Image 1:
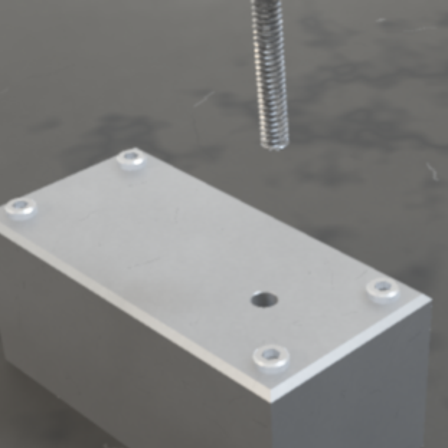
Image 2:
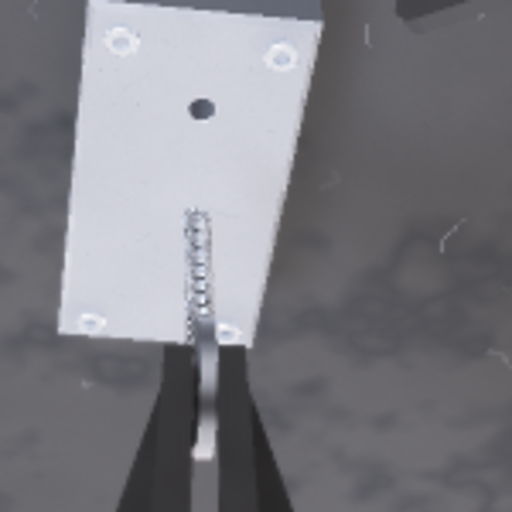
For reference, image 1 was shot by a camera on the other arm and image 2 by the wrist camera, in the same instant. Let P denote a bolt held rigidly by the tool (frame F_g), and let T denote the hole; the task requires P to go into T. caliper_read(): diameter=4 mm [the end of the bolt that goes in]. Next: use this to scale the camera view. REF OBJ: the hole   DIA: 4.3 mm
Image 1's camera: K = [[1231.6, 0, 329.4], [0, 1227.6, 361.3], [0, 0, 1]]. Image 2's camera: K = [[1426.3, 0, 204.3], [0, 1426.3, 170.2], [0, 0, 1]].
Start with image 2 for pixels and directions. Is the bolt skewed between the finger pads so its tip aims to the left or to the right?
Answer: left
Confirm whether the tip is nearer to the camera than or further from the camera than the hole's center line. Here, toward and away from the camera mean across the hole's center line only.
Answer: nearer
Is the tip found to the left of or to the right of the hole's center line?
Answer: left
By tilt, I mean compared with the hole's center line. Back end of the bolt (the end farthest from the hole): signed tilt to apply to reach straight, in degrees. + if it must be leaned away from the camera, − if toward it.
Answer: -2°
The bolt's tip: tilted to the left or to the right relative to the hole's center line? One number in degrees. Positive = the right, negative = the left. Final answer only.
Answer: -1
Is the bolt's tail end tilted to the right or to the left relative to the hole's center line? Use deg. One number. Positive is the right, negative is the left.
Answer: 1
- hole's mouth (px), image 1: [264, 299]
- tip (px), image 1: [275, 144]
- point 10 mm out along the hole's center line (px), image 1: [262, 244]
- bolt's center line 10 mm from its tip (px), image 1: [270, 78]
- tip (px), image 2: [196, 216]
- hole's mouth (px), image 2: [201, 110]
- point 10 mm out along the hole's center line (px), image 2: [202, 151]
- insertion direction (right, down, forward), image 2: [-0.01, -0.65, 0.76]
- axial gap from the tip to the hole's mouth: 27 mm
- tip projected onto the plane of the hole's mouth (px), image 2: [194, 99]
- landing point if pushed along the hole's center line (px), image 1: [279, 300]
